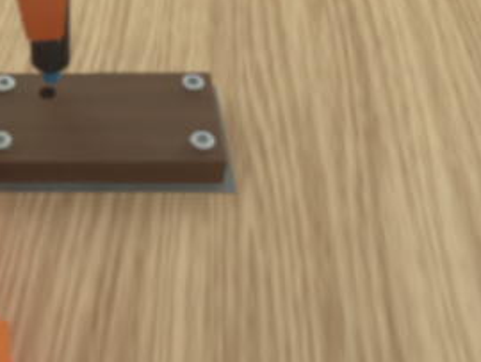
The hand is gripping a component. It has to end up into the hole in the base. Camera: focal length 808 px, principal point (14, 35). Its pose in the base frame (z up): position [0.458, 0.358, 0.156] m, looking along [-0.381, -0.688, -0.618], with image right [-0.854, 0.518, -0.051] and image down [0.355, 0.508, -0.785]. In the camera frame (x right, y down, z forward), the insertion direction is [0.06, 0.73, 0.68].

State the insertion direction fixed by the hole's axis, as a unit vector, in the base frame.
[-0.04, -0.07, -1.00]

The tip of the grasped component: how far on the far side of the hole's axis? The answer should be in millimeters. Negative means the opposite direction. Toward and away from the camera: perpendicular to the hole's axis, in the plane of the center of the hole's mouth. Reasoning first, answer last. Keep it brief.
Leading end at (51, 78), hole at (47, 92)
Gap along the axis ≈ 4.6 mm
Pushed straight in, it lands at (51, 89)
Its miss has a component of 2.8 px farther from the camera
Scale that way ≈ 2.74 px/mm
Offset = 2.8 / 2.74 = 1.0 mm
Answer: 1.0

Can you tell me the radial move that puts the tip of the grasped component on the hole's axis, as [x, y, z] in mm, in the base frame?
[1.5, 0.3, -0.1]

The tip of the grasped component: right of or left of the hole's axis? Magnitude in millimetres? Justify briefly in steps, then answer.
Leading end at (51, 78), hole at (47, 92)
Gap along the axis ≈ 4.6 mm
Pushed straight in, it lands at (51, 89)
Its miss has a component of 4.1 px right
Scale that way ≈ 3.76 px/mm
Offset = 4.1 / 3.76 = 1.1 mm
Answer: Right, 1.1 mm

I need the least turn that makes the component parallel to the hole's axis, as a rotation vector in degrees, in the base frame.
[2, -1, 0]

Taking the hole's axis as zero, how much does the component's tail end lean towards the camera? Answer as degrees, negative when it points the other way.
2

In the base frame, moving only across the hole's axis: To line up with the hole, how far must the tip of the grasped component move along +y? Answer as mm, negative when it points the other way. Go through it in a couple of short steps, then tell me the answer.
Move right ≈ -1.1 mm, along [-0.85, 0.53, 0.00]
Move farther from the camera ≈ -1.0 mm, along [-0.52, -0.85, 0.08]
y: -1.1 × 0.53 + -1.0 × -0.85 = 0.3 mm
Answer: 0.3
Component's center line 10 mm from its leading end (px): (50, 51)
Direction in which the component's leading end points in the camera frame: [0.05, 0.71, 0.71]
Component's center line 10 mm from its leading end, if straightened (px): (50, 50)
